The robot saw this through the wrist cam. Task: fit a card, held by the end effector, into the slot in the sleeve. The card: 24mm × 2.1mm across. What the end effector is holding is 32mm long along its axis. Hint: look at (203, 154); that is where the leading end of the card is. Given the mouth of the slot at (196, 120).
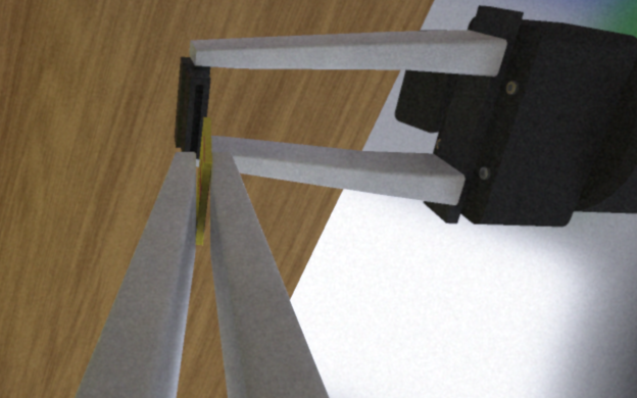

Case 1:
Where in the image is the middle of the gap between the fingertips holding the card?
(203, 189)
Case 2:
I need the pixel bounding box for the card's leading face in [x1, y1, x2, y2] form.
[196, 116, 210, 189]
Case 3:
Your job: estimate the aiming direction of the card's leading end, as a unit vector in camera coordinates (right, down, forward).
[0.02, -0.45, 0.89]
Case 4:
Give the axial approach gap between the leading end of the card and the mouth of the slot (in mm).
24.4 mm
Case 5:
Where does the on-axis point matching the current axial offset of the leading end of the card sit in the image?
(203, 143)
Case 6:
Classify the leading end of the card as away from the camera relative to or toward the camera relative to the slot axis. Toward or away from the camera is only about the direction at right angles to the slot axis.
Away
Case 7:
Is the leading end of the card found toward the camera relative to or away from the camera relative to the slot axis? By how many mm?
Away, 3.3 mm
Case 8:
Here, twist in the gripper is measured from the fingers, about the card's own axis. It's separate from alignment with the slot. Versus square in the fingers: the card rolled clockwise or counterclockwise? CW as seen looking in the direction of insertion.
Clockwise
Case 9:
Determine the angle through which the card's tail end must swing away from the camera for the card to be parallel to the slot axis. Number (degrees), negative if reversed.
-1
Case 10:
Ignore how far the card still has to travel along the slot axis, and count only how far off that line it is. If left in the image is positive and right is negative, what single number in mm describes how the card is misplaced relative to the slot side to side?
+0.9 mm
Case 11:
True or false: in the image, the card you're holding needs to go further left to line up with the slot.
False
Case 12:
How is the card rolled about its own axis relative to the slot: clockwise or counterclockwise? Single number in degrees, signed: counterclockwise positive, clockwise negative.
0
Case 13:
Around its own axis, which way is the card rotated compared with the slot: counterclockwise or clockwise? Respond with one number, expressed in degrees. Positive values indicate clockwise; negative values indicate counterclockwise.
0
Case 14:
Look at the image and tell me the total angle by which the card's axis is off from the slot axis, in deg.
7°
